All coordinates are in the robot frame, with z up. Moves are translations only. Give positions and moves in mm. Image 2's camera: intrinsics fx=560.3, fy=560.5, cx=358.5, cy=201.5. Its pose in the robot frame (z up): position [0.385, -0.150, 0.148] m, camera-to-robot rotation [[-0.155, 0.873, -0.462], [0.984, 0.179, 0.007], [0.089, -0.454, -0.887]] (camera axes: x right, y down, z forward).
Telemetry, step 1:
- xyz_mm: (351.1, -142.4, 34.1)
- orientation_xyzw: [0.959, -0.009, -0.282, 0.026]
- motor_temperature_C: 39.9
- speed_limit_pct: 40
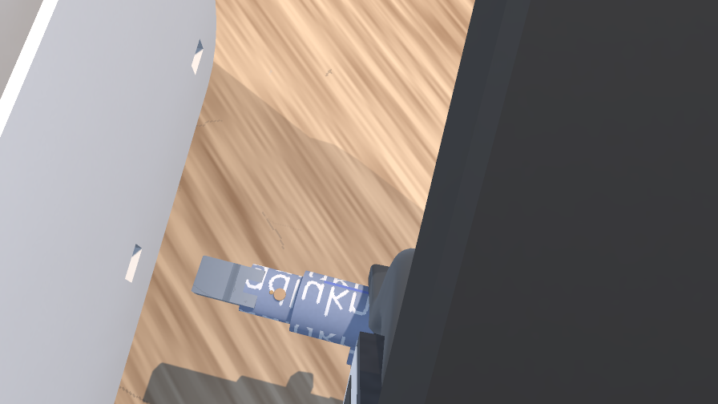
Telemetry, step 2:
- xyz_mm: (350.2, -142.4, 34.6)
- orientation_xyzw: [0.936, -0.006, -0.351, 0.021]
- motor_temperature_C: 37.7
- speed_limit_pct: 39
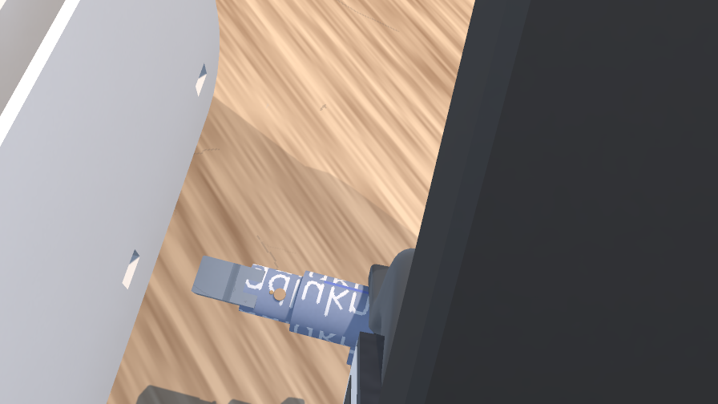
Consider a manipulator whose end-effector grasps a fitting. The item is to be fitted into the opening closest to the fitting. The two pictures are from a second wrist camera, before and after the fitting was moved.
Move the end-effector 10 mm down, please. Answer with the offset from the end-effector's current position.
(0.0, 0.0, -10.0)
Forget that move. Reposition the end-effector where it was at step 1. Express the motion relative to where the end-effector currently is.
(0.9, 0.0, -0.5)
